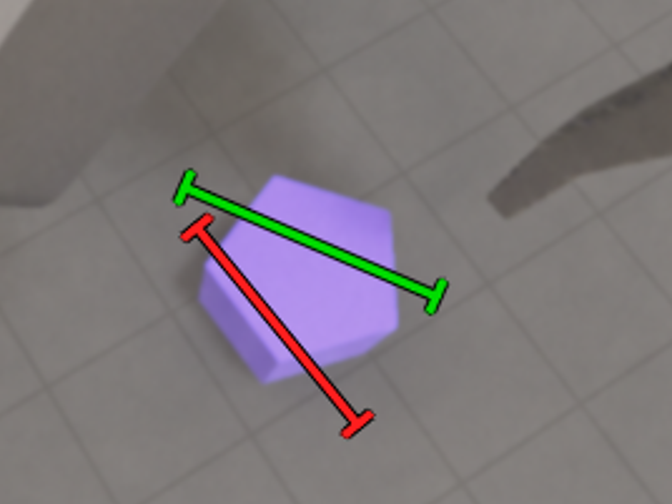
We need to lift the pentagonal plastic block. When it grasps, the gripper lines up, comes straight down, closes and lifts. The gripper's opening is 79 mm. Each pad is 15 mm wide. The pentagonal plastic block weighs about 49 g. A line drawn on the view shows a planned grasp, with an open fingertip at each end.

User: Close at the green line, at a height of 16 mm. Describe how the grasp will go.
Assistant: It's held firmly, and lifts cleanly.
